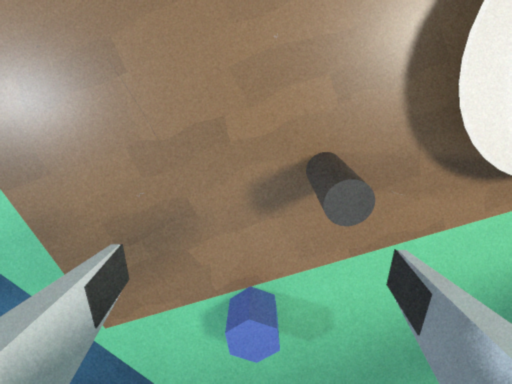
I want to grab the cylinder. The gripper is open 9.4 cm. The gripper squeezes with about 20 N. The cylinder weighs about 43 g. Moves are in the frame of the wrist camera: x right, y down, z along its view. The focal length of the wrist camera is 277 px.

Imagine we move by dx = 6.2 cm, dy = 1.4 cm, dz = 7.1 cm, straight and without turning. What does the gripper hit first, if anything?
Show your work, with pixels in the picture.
Path of the gripper's tip: [257, 264] to [358, 257]
Height above the table: 13.4 cm to 7.3 cm
Nothing is in the way.
Answer: Nothing

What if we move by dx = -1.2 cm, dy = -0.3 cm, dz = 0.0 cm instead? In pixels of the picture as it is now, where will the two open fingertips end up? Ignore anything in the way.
[93, 254] and [355, 259]
